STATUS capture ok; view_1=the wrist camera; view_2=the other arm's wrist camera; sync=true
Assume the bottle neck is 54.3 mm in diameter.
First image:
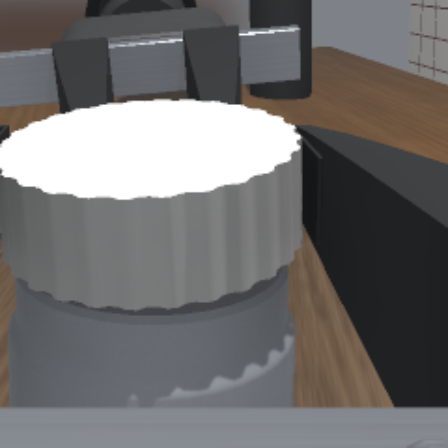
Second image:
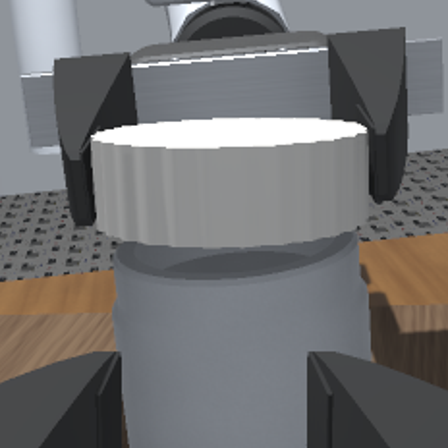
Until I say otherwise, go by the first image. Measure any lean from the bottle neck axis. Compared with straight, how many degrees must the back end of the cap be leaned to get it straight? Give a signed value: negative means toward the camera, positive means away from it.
+5°

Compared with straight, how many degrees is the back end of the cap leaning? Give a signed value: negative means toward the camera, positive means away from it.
-5°

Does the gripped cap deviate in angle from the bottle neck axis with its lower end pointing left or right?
right
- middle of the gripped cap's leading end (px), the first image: [152, 230]
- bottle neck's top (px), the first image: [151, 255]
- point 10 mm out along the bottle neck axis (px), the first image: [151, 207]
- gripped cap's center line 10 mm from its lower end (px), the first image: [149, 183]
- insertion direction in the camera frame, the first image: [0.00, 0.99, 0.12]
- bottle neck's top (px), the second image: [234, 240]
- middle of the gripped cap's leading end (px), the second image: [231, 218]
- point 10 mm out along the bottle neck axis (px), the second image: [230, 196]
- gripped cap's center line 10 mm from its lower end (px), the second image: [230, 173]
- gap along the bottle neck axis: 0.005 m
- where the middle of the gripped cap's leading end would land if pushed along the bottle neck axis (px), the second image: [233, 240]
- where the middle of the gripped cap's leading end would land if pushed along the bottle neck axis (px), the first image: [152, 254]
